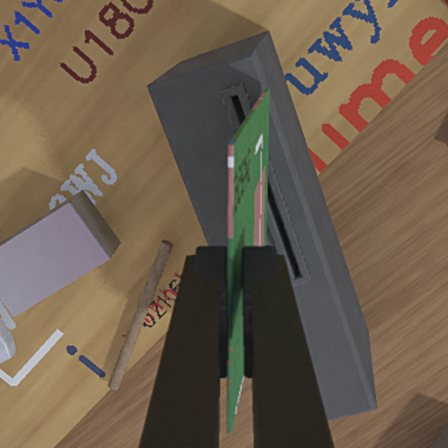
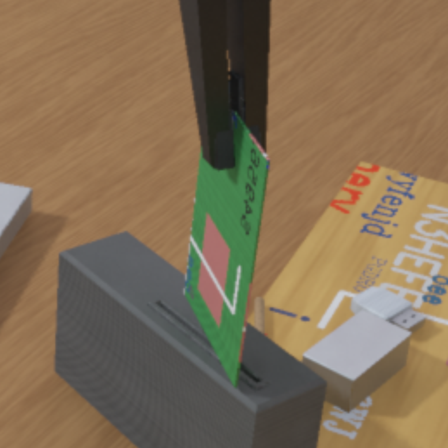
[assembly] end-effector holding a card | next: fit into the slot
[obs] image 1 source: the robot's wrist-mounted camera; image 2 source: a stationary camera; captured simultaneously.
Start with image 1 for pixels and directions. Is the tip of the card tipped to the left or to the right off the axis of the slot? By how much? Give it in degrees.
1° right

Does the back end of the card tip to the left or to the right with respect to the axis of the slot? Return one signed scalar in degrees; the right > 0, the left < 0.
-1

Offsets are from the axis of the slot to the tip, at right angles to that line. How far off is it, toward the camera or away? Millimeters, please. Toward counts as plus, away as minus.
+1.3 mm

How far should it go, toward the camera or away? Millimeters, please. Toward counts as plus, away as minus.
-1.3 mm

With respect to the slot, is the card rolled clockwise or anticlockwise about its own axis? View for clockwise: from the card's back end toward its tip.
Clockwise

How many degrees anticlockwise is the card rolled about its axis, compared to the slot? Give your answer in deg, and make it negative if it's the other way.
-20

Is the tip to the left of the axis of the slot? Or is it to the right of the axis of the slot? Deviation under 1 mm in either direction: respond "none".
none

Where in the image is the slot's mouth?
(267, 189)

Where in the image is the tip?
(266, 186)

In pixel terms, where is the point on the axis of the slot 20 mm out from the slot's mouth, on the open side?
(261, 211)

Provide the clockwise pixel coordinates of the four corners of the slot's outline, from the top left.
(231, 98), (237, 96), (300, 274), (294, 276)

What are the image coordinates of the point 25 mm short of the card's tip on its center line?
(258, 209)

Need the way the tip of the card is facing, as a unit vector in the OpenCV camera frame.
[0.09, -0.30, 0.95]

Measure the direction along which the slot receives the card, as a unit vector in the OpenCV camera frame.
[0.08, -0.34, 0.94]

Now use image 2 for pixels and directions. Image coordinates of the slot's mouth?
(207, 339)

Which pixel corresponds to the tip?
(209, 338)

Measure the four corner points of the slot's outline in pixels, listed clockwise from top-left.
(157, 303), (161, 301), (260, 379), (255, 381)

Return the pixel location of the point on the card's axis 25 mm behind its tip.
(217, 278)

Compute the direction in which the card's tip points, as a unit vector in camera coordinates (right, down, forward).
[-0.11, 0.85, 0.52]

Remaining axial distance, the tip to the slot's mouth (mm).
1.3 mm

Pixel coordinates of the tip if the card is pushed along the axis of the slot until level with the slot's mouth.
(208, 342)

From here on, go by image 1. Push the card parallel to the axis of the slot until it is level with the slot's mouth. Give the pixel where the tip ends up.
(266, 185)

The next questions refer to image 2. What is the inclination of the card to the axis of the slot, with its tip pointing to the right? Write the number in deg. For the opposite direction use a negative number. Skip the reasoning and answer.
-1
